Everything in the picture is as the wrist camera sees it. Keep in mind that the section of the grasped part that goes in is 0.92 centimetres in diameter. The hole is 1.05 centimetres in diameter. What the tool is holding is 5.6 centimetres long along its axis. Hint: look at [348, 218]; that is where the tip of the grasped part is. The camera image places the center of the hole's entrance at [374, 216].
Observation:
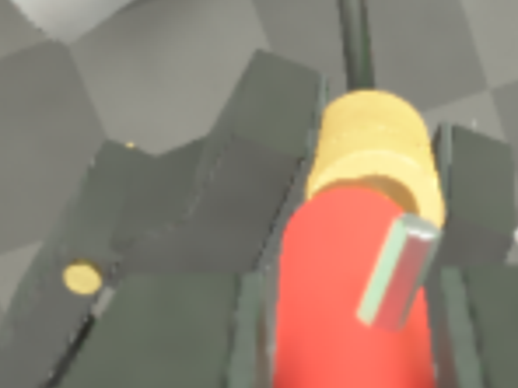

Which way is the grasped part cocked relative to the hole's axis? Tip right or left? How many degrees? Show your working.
Tip at [348, 218]
30 mm back along its center line: [353, 373]
If it were straight, that would be at [353, 358]
The difference has a component of 1.4 px left
At about 12.53 px/mm, that's 1.4 / 12.53 = 0.1 mm
Its rear end leans asin(0.1 / 30) = 0° that way
Answer: 0 degrees
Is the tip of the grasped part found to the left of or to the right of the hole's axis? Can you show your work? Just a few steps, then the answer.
Tip at [348, 218], hole at [374, 216]
Gap along the axis ≈ 17.4 mm
Pushed straight in, it lands at [346, 160]
Its miss has a component of 24.5 px left
Scale that way ≈ 8.76 px/mm
Offset = 24.5 / 8.76 = 2.8 mm
Answer: left
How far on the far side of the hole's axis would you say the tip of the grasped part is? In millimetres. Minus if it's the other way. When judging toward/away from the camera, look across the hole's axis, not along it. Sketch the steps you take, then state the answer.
Tip at [348, 218], hole at [374, 216]
Gap along the axis ≈ 17.4 mm
Pushed straight in, it lands at [346, 160]
Its miss has a component of 57.7 px to the near side
Scale that way ≈ 8.25 px/mm
Offset = 57.7 / 8.25 = 7.0 mm
Answer: -7.0
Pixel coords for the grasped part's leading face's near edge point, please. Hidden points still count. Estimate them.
[345, 178]
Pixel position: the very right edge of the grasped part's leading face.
[391, 215]
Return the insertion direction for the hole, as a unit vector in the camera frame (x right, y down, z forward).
[-0.01, -0.46, 0.89]
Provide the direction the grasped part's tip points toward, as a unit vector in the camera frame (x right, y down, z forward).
[-0.01, -0.50, 0.87]
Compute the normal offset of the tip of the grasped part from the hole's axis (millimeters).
7.5
